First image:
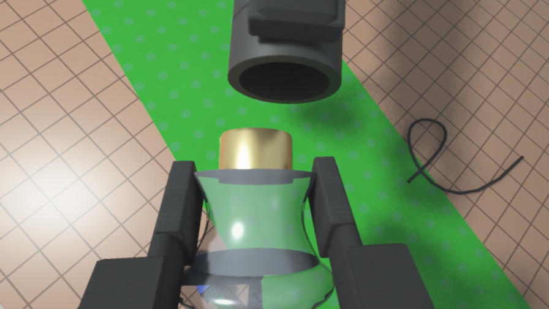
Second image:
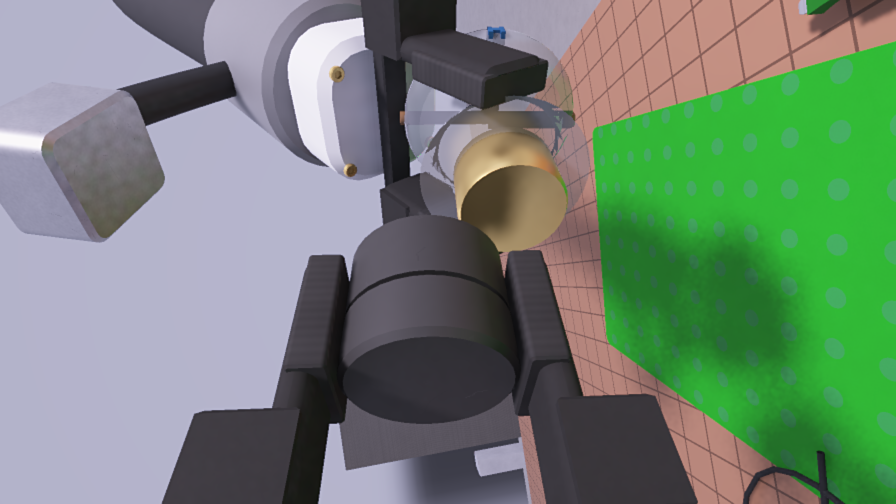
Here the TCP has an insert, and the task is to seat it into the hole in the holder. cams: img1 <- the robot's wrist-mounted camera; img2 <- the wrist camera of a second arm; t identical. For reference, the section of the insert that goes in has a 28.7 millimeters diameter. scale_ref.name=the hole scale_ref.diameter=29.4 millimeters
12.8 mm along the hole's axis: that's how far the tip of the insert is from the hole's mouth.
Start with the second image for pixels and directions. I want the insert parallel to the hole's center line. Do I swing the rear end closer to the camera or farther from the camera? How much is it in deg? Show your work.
Tip at (513, 211)
50 mm back along its center line: (489, 124)
If it were straight, that would be at (490, 116)
The difference has a component of 7.8 px farther from the camera
At about 2.71 px/mm, that's 7.8 / 2.71 = 2.9 mm
Its rear end leans asin(2.9 / 50) = 3° that way, so its tip points closer to the camera
Final answer: closer, 3 degrees
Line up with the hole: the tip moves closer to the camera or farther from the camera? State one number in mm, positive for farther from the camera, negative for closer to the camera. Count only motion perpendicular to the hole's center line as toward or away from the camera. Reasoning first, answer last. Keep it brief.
The second image: tip at (513, 211), hole at (427, 271)
The first image: tip at (256, 136), hole at (284, 84)
Let g be the gap along the axis, d the offset away from the second image's camera, and s the offset to the right in the second image
s ≈ 23.3 mm
In the second image it looks 14.9 mm out along the axis: 0.73 g - 0.67 d + 0.1 s = 14.9
In the first image it looks -9.8 mm across the axis (right is positive): 0.98 d - 0.22 s = -9.8
Solving: g = 12.8 mm, d = -4.8 mm
Final answer: 4.8
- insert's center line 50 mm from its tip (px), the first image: (255, 267)
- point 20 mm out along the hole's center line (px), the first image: (280, 144)
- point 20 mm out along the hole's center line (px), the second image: (426, 219)
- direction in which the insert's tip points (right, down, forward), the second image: [0.05, 0.67, -0.74]
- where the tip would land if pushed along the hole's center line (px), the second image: (521, 246)
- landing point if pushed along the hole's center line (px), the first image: (258, 105)
